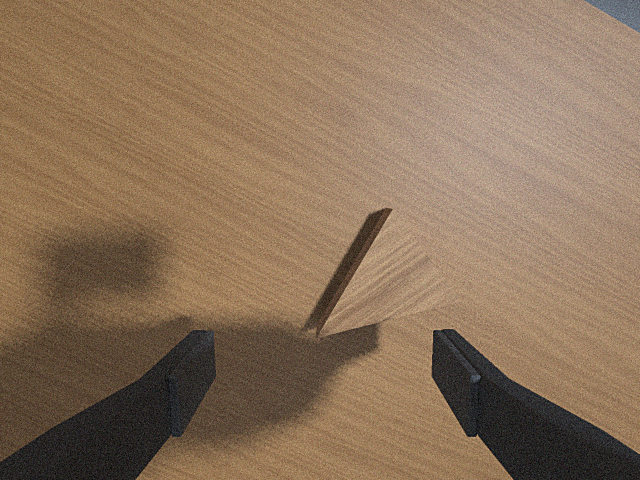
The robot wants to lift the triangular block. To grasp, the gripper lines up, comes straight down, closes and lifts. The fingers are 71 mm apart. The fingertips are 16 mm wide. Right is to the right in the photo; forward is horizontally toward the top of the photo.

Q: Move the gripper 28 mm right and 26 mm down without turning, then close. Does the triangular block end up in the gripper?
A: Yes
